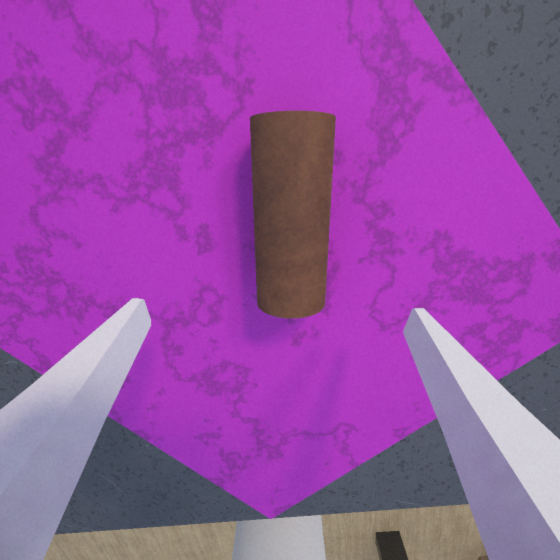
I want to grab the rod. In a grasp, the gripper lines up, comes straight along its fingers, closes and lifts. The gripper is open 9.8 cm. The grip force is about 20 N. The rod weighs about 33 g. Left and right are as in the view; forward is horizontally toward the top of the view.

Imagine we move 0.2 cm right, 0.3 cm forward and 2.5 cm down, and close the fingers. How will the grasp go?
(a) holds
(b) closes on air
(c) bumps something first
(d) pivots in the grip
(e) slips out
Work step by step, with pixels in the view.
Open fingertips: (174, 278) and (390, 285)
Their height above the table: 1.2 cm
Way in: clear.
The fingers overlap it by 2.0 cm from their tips.
Width at the pads: 3.0 cm
Once gripped, the pads press on it head-on.
Weight: about 33 g
Center of mass: (291, 220)
The pads can hold that.
Answer: a

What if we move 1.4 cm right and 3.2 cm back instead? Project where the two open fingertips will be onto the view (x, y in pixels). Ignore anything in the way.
(193, 378) and (428, 386)

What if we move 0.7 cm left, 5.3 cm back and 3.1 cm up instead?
(114, 488) and (398, 497)
